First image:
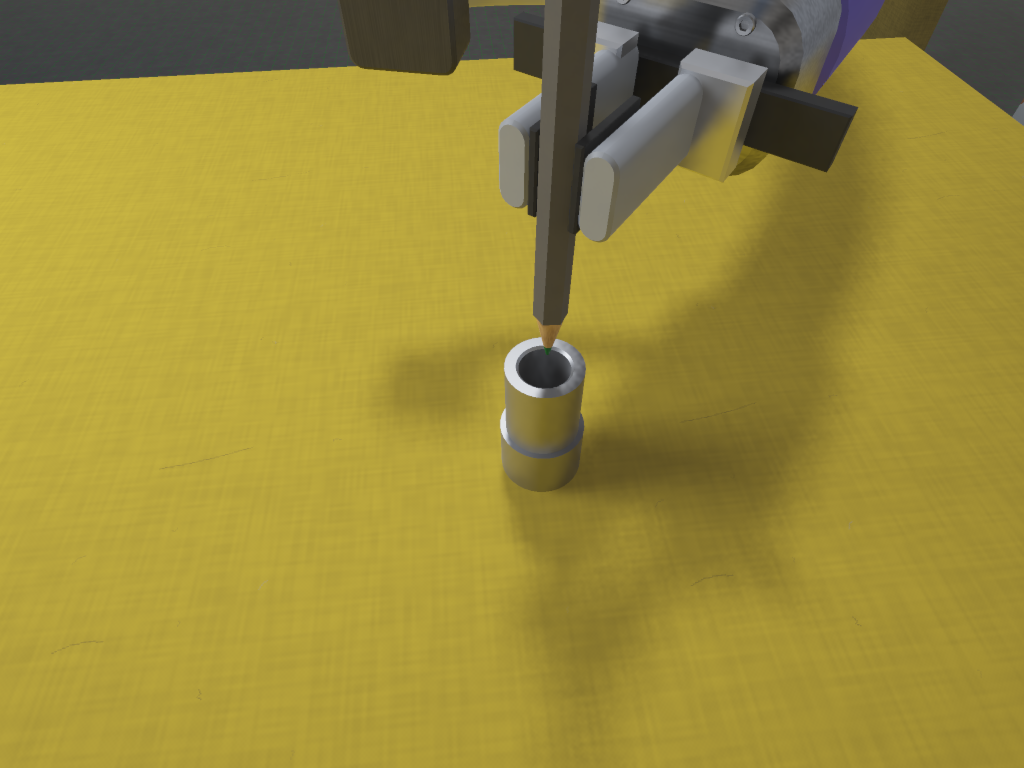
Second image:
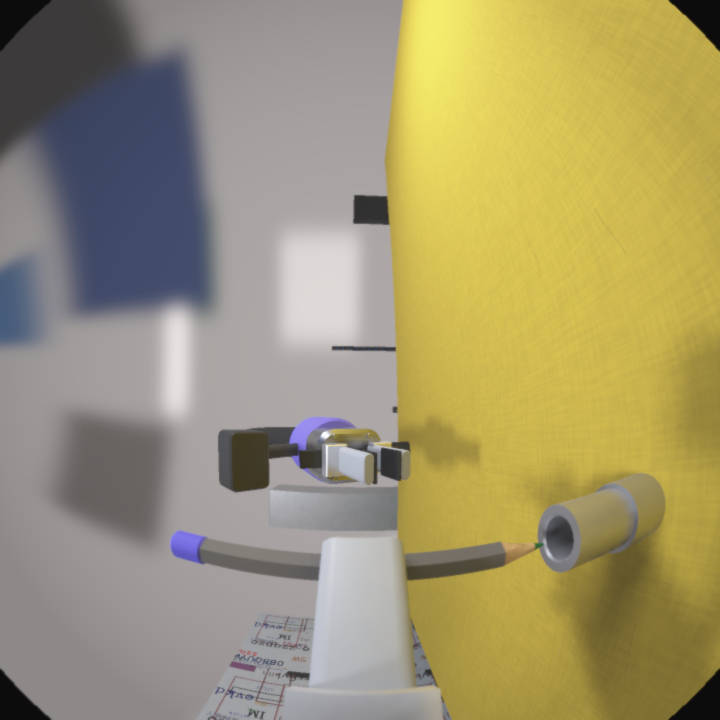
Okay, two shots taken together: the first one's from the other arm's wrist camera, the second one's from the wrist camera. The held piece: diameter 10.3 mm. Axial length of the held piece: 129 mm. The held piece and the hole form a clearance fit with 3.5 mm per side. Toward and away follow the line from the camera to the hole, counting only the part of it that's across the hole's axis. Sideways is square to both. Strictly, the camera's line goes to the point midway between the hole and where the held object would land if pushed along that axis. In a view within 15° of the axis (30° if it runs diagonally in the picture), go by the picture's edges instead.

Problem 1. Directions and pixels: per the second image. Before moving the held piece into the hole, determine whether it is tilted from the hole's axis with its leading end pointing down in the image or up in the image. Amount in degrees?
1° down
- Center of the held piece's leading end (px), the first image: x=547, y=353
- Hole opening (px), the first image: x=544, y=366
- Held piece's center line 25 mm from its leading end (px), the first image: x=551, y=295
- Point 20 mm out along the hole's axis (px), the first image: x=547, y=321
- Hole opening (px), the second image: x=557, y=538
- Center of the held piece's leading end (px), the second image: x=543, y=544
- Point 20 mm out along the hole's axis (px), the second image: x=511, y=551
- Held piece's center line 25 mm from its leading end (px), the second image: x=479, y=558
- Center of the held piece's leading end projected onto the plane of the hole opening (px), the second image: x=556, y=540
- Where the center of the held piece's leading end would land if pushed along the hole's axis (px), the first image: x=546, y=367
